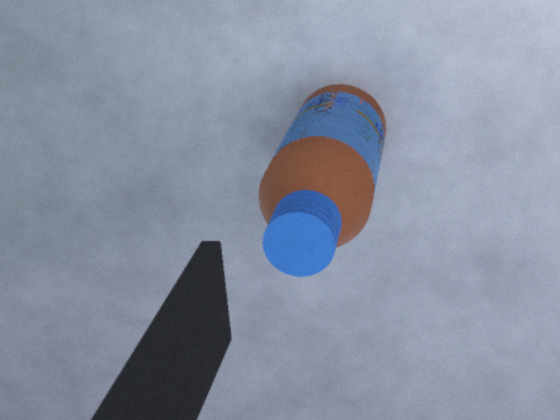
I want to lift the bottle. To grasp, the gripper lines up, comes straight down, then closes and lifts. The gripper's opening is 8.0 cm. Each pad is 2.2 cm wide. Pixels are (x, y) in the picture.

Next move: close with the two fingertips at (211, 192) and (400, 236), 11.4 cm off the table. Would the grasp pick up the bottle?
Yes
